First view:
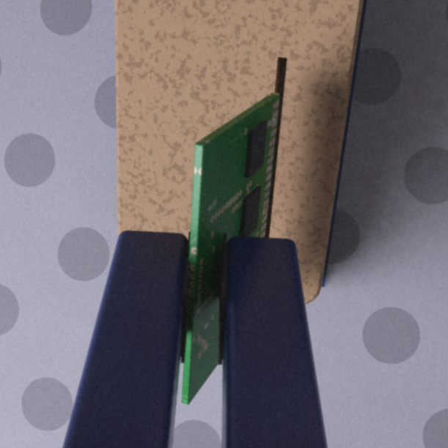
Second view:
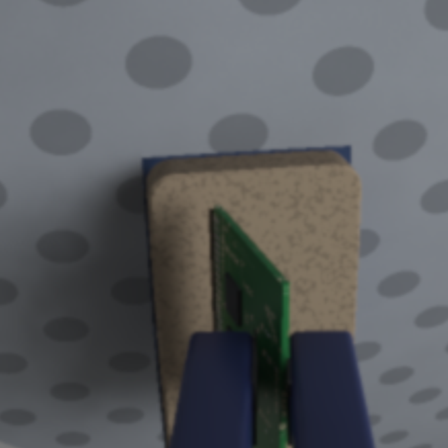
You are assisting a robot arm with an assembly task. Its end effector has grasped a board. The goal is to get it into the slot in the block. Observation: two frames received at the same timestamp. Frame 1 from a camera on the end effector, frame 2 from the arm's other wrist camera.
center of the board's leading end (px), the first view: (264, 208)
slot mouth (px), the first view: (271, 172)
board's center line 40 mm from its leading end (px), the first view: (191, 286)
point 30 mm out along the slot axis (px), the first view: (251, 228)
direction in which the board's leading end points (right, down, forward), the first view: [0.36, -0.40, 0.84]
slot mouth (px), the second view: (215, 305)
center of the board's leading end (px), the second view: (219, 304)
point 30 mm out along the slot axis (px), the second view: (232, 368)
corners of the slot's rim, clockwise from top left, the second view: (208, 210), (216, 209), (223, 389), (215, 390)
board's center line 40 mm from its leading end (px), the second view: (283, 398)
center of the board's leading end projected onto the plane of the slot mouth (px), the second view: (214, 288)
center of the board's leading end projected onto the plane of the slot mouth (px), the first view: (270, 192)
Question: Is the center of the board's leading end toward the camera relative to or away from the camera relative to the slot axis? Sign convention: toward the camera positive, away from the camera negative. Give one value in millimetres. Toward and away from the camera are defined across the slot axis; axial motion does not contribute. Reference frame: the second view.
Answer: 5.1
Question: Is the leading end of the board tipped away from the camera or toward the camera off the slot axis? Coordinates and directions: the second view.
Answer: toward
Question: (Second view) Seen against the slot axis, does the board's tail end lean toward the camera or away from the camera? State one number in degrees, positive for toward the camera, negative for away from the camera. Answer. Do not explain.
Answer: -4.4
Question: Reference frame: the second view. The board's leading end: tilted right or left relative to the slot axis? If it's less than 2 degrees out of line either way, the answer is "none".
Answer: left
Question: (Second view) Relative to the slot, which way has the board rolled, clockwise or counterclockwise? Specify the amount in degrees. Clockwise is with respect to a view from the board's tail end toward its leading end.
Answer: 0.0 degrees
